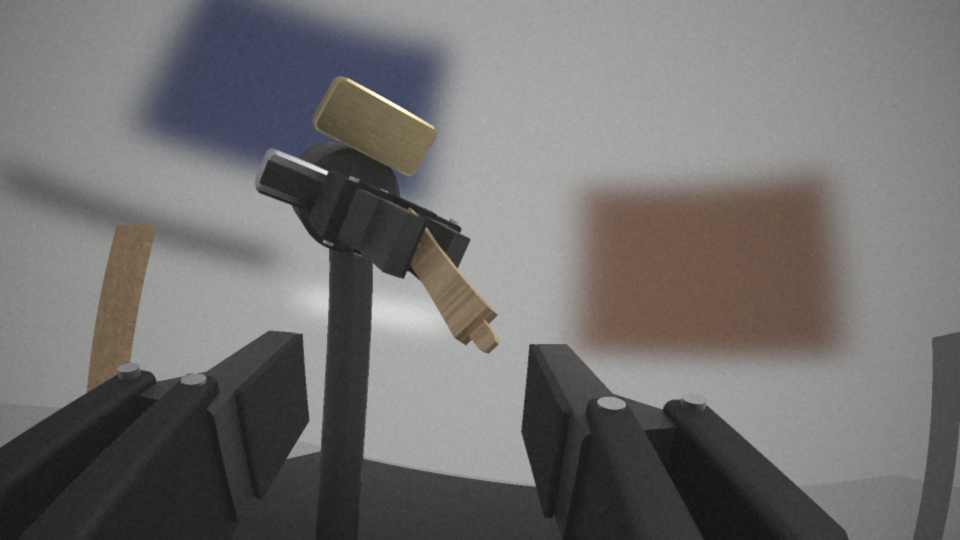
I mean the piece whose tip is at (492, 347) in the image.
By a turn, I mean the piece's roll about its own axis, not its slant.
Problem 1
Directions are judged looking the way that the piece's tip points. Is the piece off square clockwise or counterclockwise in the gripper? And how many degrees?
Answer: counterclockwise, 18 deg

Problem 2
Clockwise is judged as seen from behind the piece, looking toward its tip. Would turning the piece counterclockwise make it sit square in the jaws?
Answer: no

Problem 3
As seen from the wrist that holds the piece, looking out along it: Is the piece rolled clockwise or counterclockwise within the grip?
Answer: counterclockwise

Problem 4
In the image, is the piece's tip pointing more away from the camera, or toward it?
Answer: toward
